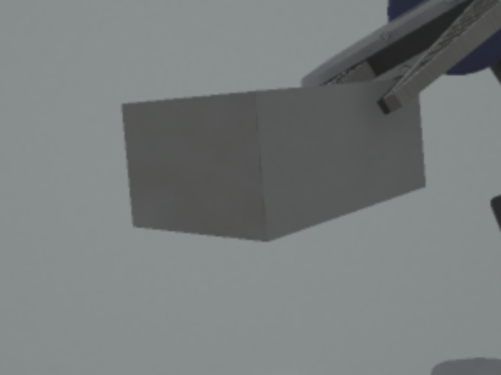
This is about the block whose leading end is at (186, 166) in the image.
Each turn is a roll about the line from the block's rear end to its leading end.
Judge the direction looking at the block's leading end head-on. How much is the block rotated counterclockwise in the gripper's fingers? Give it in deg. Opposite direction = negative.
-21.7
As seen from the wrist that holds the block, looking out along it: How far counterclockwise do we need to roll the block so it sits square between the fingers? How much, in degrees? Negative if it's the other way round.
-21.7
